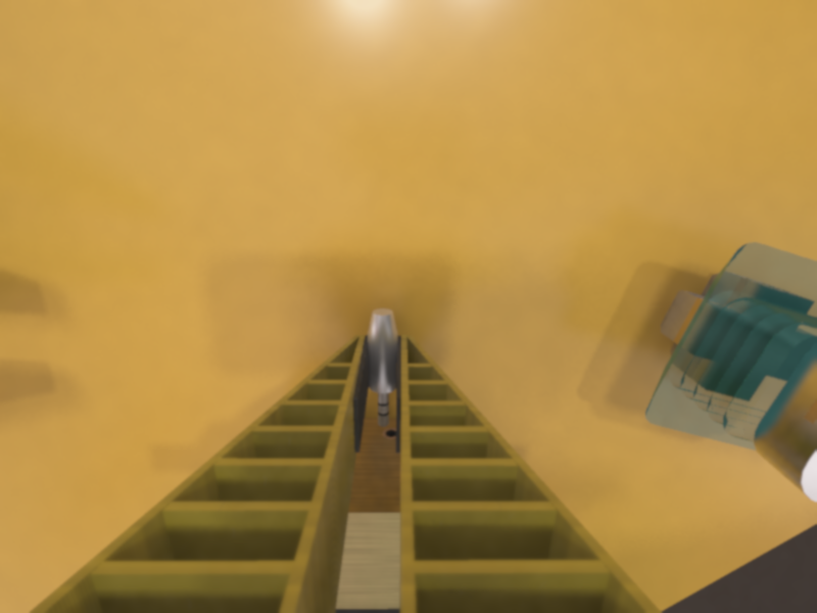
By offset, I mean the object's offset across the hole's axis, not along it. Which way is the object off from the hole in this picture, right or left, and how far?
Left, 2 mm

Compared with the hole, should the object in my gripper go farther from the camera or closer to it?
It should go closer to the camera.
